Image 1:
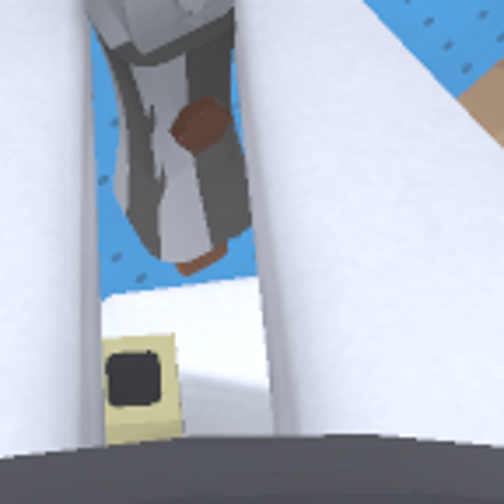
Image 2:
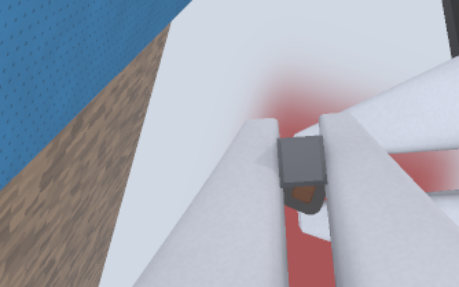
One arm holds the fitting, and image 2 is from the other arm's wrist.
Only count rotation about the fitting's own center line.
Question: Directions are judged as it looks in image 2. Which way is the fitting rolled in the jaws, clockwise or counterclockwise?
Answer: clockwise
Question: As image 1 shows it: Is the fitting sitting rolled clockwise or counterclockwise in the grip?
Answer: counterclockwise
